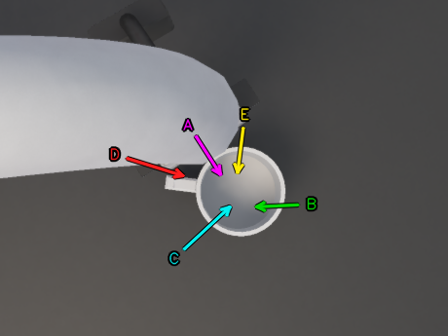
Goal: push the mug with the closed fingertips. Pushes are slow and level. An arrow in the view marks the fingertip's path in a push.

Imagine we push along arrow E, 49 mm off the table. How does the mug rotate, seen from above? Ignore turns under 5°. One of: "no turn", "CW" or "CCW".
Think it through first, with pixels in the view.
The push goes from (243, 128) to (237, 172).
In the view, it goes mostly down.
The center of mass is at (232, 190).
The push's line passes through the center of mass.
Pushing down, through the center of mass, slides it with almost no turn.
Answer: no turn
